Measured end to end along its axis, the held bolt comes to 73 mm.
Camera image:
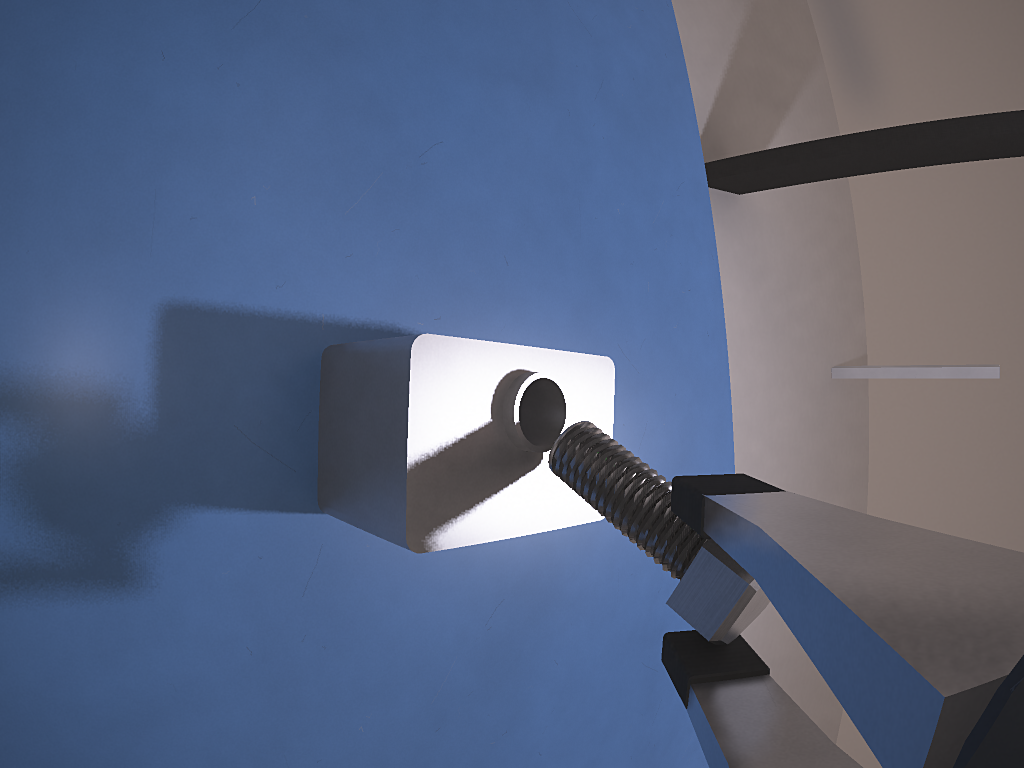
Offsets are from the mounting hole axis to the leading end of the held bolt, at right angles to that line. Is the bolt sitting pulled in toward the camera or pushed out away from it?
Pushed out away from the camera, 7.4 mm.
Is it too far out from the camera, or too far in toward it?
Too far out from the camera, 7.4 mm.
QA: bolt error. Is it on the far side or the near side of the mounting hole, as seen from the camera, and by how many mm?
Far side, 7.4 mm
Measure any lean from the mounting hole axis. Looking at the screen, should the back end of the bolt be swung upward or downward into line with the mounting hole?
upward
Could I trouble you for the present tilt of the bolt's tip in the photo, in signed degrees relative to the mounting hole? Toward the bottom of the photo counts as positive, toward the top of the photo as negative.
-28°
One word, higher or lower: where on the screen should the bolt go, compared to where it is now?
higher
